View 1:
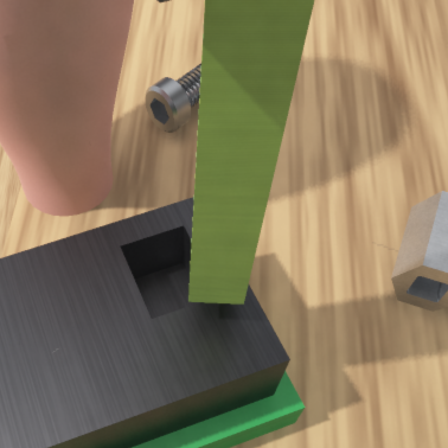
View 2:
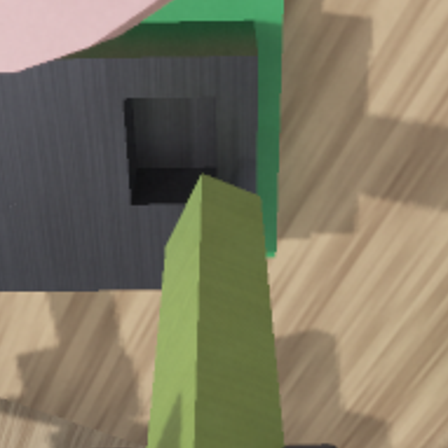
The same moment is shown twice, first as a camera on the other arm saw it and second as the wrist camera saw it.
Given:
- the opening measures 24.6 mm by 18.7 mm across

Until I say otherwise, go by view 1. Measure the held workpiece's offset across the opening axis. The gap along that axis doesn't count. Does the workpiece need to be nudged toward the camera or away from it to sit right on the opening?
Away from it
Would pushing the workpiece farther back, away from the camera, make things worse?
No
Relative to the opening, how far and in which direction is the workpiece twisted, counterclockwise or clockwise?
It's twisted 25° clockwise.
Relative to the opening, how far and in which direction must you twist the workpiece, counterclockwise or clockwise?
Twist it 25° counterclockwise.
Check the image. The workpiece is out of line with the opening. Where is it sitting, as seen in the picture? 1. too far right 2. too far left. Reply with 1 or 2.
1
